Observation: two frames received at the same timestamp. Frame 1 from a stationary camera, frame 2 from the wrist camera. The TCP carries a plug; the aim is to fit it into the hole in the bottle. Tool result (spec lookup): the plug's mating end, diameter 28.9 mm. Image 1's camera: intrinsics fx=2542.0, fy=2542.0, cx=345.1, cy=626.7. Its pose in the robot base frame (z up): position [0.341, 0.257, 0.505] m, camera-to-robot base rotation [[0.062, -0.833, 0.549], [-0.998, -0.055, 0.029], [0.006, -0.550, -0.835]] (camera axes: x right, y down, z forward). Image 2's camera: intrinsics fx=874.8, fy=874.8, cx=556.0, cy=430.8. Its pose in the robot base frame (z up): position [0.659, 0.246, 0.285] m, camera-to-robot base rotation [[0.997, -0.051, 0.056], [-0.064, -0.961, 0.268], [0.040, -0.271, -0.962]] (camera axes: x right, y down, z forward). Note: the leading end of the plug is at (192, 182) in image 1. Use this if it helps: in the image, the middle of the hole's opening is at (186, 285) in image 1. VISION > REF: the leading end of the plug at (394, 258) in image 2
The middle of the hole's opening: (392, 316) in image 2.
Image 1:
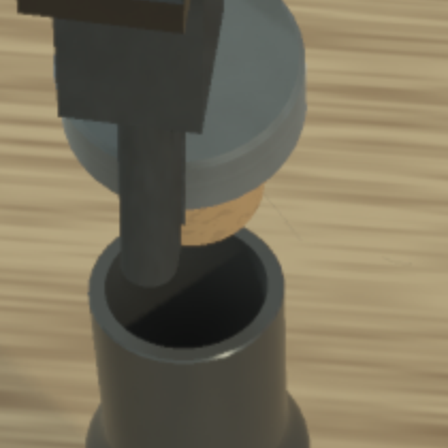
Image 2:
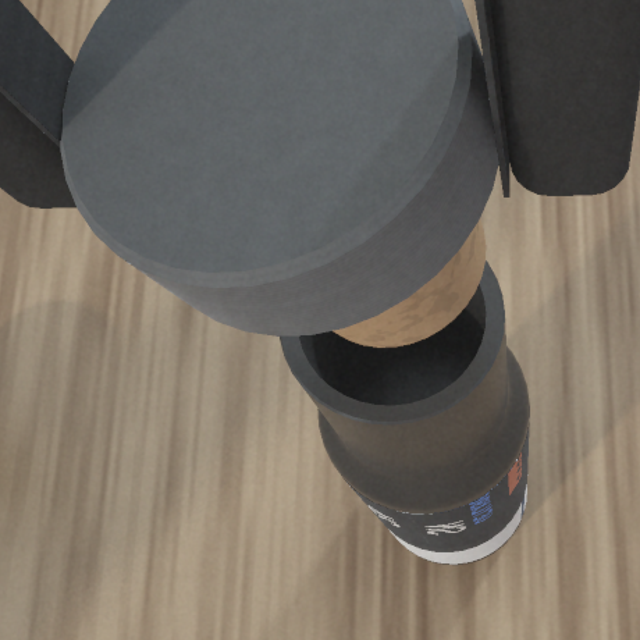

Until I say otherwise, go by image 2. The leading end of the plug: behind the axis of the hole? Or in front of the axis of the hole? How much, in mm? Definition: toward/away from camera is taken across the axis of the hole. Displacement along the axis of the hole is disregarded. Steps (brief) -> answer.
Image 2: leading end at (394, 258), hole at (392, 316)
Image 1: leading end at (192, 182), hole at (186, 285)
Let g be the gap along the axis, d the offset away from image 2's camera, and s the offset to the right in image 2
s ≈ 2.8 mm
In image 2 it looks 7.0 mm out along the axis: 0.41 g + 0.91 d - 0.02 s = 7.0
In image 1 it looks 17.6 mm out along the axis: 0.66 g - 0.09 d + 0.75 s = 17.6
Solving: g = 23.1 mm, d = -2.7 mm
So: in front, 2.7 mm
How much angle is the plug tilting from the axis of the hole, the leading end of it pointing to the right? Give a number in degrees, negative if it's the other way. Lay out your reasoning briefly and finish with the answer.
Leading end at (394, 258)
30 mm back along its center line: (290, 125)
If it were straight, that would be at (352, 118)
The difference has a component of 60.7 px to the left
At about 10.23 px/mm, that's 60.7 / 10.23 = 5.9 mm
Its rear end leans asin(5.9 / 30) = 11° that way, so its leading end points to the right
So: 11
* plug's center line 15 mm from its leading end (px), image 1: (187, 135)
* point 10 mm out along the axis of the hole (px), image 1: (183, 248)
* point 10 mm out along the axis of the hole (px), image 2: (382, 289)
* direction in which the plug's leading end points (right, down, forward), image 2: [0.16, 0.25, 0.95]
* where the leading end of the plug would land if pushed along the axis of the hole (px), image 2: (414, 326)
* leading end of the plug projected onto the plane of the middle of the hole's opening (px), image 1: (198, 271)
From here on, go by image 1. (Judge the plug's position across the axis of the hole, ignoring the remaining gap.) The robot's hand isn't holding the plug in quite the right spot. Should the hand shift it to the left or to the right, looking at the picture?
It should shift it to the left.
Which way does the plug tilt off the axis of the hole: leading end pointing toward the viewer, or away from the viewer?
away
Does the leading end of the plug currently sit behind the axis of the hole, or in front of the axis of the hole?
behind
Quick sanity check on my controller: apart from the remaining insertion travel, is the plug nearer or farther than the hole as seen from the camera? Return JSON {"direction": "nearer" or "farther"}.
{"direction": "farther"}
